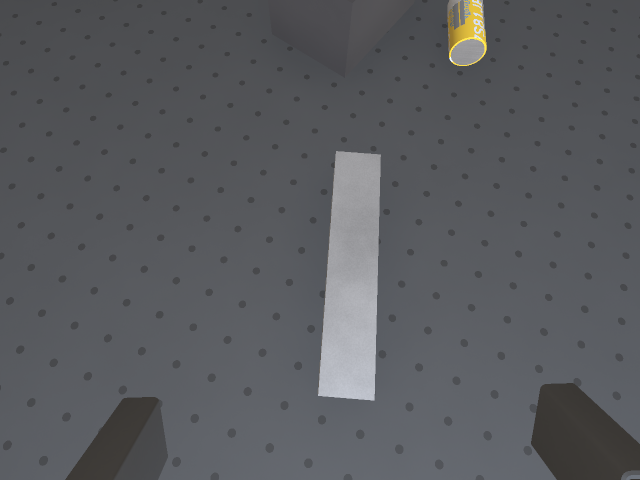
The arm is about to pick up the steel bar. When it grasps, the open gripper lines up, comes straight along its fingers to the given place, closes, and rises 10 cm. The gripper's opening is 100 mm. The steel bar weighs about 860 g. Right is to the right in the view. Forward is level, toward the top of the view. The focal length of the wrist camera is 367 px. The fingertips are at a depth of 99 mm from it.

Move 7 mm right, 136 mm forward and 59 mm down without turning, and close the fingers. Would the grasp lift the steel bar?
No

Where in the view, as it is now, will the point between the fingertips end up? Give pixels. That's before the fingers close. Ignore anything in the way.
(346, 130)

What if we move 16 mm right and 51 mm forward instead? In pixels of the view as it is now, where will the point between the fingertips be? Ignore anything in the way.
(398, 242)
